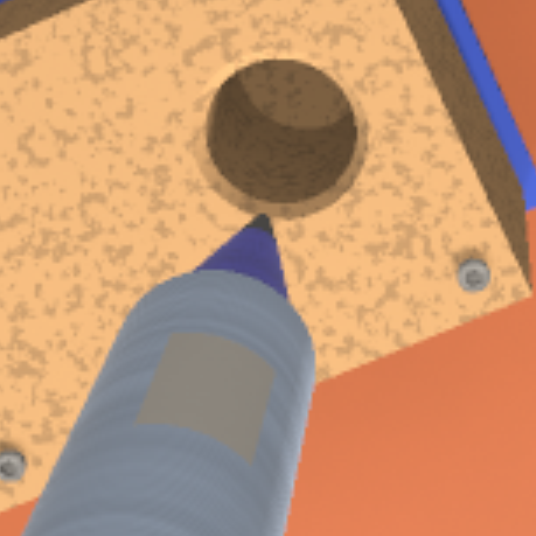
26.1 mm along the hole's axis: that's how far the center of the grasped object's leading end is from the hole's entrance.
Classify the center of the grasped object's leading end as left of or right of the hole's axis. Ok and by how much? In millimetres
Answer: Right, 1.4 mm

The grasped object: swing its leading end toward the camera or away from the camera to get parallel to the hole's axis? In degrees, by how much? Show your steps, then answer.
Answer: Leading end at (262, 221)
50 mm back along its center line: (185, 453)
If it were straight, that would be at (185, 453)
The difference has a component of 0.0 px toward the camera
At about 11.72 px/mm, that's 0.0 / 11.72 = 0.0 mm
Its tail end leans asin(0.0 / 50) = 0° that way
Final answer: 0 deg
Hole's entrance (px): (279, 135)
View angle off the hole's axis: 19 deg
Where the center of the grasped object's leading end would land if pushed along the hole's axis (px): (288, 143)
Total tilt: 0 deg
